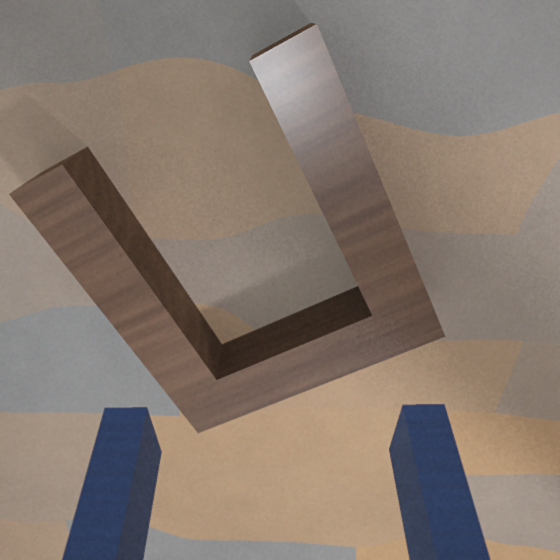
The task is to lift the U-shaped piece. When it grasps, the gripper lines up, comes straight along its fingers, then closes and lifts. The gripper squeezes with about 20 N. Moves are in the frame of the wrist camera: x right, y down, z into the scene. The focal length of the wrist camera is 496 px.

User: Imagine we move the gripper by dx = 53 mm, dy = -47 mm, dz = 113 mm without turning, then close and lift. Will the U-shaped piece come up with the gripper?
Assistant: Yes.
